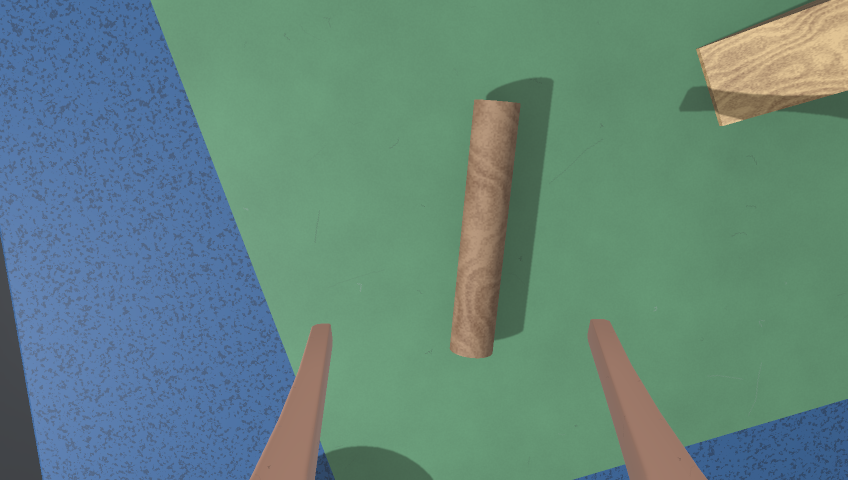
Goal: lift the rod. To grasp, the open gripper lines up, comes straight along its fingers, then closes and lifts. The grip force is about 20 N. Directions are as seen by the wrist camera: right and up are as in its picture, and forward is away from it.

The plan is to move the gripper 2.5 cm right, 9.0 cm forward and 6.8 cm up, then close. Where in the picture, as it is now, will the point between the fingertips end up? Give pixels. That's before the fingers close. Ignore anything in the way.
(512, 120)

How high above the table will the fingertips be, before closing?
1.0 cm

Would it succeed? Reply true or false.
true
